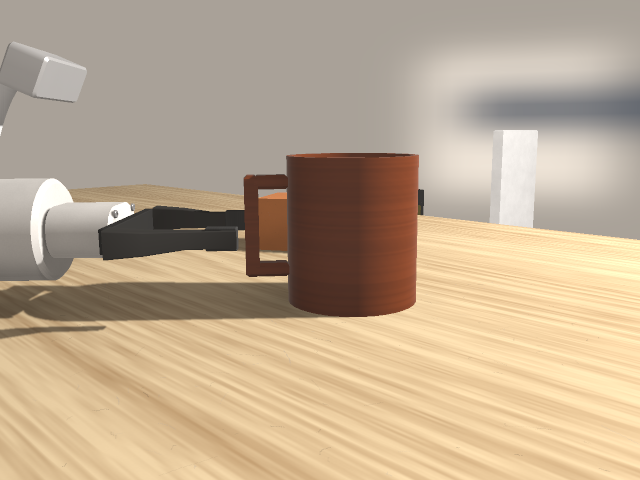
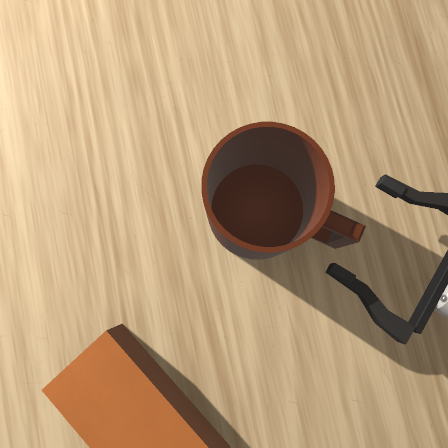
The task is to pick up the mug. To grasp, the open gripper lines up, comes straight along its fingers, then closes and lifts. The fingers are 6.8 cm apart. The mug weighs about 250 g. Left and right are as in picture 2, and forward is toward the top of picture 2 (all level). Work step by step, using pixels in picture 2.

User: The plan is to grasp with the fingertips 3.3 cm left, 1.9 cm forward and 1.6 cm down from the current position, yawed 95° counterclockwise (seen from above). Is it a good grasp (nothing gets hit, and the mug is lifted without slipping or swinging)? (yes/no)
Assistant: Open fingertips: (266, 182) and (344, 221)
Their height above the table: 3.5 cm
Way in: a finger hits the mug at (280, 152).
Answer: no
